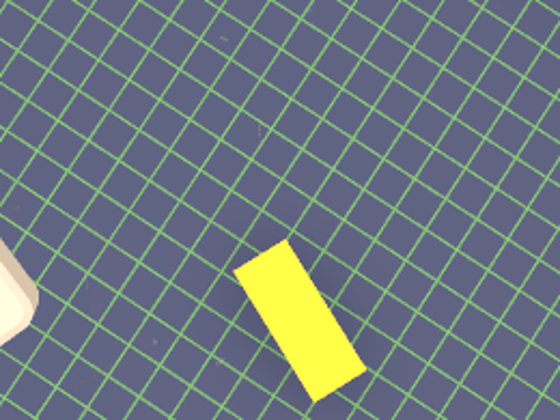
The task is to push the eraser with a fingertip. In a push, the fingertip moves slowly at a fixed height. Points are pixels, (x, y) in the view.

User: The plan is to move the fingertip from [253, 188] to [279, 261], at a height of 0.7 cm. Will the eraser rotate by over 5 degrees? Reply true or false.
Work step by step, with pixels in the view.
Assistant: In the view, it goes mostly down.
The center of mass is at [299, 320].
The push's line passes through the center of mass.
Pushing down, through the center of mass, slides it with almost no turn.
Answer: false
